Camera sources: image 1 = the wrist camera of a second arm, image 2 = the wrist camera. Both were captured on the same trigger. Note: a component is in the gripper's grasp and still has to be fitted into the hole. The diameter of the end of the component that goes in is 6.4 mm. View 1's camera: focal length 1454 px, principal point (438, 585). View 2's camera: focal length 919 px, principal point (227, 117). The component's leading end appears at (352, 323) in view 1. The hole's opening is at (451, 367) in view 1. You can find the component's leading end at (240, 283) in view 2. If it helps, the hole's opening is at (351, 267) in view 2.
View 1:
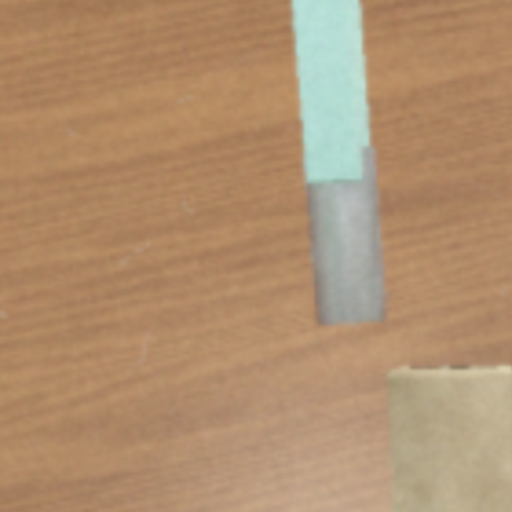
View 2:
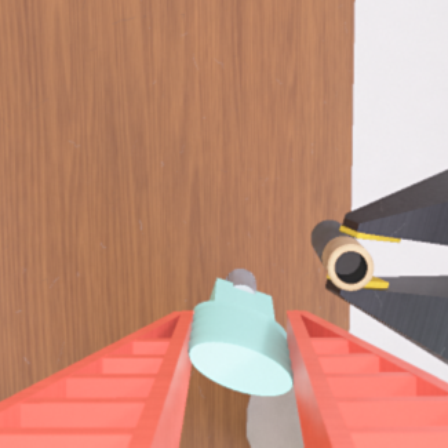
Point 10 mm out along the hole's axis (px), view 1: (447, 233)
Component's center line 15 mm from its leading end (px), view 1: (338, 152)
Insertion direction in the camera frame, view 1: [0.03, 0.98, 0.17]
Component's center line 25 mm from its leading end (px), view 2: (240, 315)
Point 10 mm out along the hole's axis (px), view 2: (357, 275)
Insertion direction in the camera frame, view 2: [0.01, 0.00, 1.00]
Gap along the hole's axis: 4 mm
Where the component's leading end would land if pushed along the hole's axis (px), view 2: (240, 280)
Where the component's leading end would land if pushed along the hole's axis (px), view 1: (353, 364)

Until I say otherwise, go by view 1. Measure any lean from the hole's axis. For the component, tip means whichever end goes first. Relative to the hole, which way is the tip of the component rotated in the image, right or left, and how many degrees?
Right, 2.4 degrees

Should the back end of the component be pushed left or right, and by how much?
Right, 2.4°

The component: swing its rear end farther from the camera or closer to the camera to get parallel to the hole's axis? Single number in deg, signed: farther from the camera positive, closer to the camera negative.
0.5

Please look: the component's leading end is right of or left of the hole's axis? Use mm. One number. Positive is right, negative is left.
-8

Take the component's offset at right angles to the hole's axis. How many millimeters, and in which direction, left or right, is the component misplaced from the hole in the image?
8 mm, left

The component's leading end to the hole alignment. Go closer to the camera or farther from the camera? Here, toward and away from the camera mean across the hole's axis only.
Closer

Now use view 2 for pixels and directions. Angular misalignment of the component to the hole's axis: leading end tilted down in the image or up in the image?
Up

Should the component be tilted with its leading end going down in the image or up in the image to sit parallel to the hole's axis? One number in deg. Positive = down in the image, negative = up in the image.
2.4
